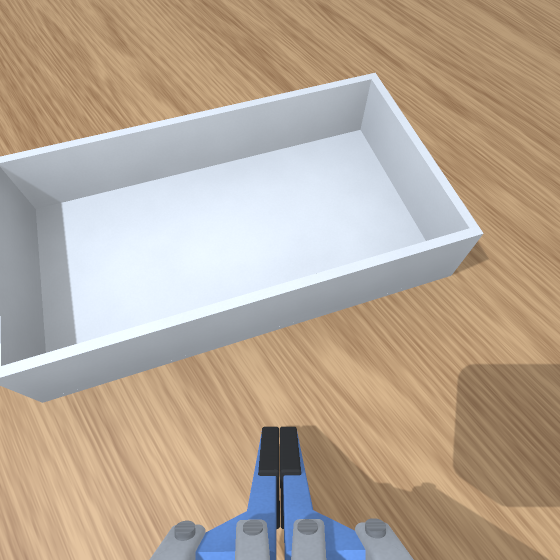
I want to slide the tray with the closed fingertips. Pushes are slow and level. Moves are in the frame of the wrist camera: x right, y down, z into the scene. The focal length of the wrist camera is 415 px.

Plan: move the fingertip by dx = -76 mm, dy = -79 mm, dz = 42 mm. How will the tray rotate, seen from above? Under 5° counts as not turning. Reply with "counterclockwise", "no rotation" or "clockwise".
clockwise

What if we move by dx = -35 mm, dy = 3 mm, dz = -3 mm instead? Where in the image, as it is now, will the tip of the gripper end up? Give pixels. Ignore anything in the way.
(179, 461)

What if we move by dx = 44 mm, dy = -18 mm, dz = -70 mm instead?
(511, 506)

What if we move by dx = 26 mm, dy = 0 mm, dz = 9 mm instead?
(348, 440)

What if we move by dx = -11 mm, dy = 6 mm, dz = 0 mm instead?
(247, 467)
